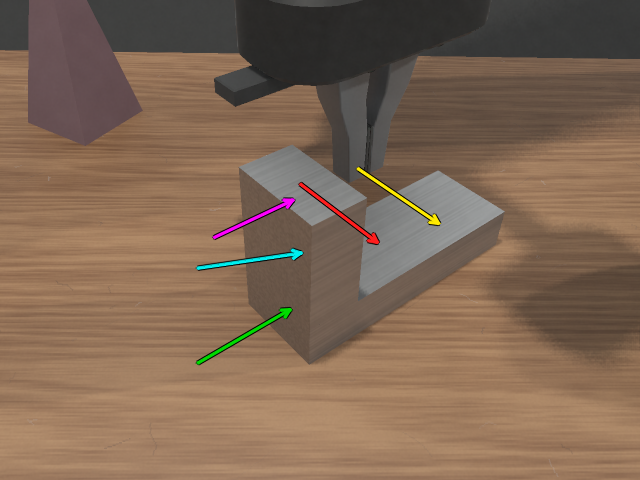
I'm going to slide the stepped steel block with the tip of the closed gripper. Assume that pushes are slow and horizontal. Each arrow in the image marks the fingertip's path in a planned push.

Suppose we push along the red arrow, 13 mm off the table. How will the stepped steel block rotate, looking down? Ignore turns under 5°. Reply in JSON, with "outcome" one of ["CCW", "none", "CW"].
{"outcome": "CW"}
